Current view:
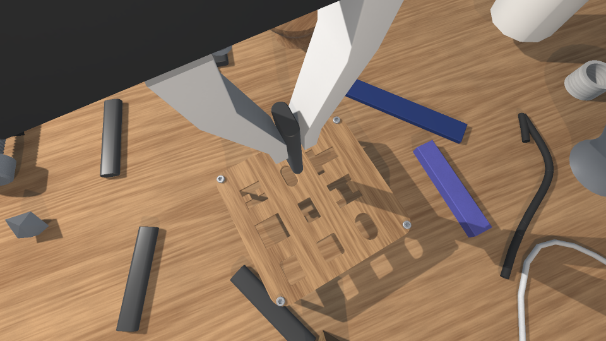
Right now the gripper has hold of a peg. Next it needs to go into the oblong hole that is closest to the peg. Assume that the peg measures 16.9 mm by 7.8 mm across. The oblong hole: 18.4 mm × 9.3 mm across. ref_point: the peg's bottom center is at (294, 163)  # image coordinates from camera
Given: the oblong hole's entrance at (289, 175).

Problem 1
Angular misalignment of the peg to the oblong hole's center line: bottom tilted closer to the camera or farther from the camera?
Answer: farther
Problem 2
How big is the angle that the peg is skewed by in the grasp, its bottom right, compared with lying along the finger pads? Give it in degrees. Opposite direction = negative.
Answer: 4
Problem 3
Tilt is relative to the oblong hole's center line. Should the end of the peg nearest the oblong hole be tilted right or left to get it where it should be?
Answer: left
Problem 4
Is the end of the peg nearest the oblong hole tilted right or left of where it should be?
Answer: right
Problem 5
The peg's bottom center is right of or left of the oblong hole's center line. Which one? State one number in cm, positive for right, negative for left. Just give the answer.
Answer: 0.5
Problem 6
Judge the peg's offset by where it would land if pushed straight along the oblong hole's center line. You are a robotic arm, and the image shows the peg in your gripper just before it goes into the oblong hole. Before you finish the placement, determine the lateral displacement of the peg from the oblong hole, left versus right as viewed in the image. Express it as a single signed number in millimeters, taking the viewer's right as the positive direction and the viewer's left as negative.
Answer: +5 mm
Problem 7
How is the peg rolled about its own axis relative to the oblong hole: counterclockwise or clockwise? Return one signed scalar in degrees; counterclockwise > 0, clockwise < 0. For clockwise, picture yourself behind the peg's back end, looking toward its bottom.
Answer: -1
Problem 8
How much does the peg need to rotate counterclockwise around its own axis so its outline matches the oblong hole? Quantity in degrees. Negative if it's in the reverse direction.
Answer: 1
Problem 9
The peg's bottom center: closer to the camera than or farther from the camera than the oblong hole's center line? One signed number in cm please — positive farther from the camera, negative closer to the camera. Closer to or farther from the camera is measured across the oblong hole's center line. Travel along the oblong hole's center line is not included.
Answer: -0.2
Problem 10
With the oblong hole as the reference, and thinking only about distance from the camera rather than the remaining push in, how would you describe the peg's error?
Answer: Closer to the camera than the target
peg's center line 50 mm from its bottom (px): (289, 141)
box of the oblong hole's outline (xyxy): [281, 165, 297, 185]
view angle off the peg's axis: 13°
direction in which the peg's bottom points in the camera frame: [0.01, 0.19, 0.98]
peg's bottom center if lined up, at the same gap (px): (287, 161)
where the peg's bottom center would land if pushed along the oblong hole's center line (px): (295, 177)
